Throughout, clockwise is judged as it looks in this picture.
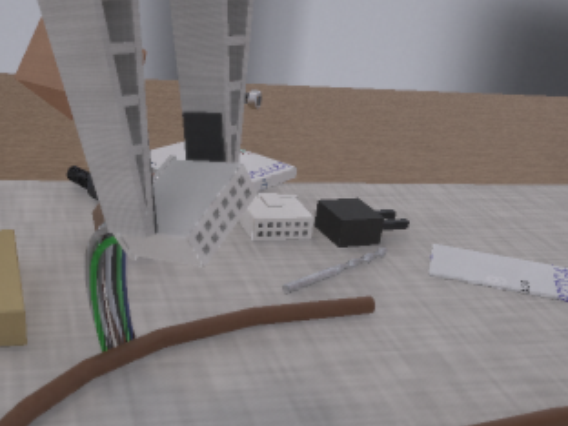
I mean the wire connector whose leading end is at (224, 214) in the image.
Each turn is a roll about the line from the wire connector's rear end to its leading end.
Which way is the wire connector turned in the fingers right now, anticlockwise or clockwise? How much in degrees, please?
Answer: 32° anticlockwise
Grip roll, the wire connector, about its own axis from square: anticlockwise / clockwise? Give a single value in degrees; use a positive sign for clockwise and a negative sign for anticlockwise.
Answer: -32
